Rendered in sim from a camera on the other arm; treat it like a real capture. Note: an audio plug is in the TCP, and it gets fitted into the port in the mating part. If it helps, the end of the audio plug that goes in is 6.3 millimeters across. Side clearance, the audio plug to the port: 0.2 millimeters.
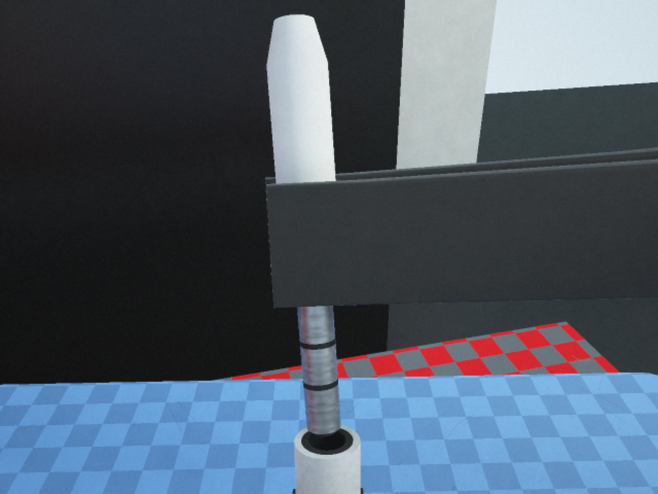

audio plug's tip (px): (324, 430)
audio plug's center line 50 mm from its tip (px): (303, 155)
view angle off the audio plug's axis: 64 degrees
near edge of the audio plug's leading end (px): (324, 436)
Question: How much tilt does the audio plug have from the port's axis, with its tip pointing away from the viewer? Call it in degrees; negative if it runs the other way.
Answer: -3
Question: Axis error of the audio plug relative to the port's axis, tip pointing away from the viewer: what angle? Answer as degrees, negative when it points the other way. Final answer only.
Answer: -3
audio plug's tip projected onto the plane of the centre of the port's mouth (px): (324, 433)
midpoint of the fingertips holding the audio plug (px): (269, 238)
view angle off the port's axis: 59 degrees
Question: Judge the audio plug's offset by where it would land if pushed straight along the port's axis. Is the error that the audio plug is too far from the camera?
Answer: Yes
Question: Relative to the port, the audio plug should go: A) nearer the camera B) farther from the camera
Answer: A
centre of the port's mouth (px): (327, 440)
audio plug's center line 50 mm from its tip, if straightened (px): (320, 154)
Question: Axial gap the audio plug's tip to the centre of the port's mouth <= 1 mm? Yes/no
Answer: yes
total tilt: 5 degrees
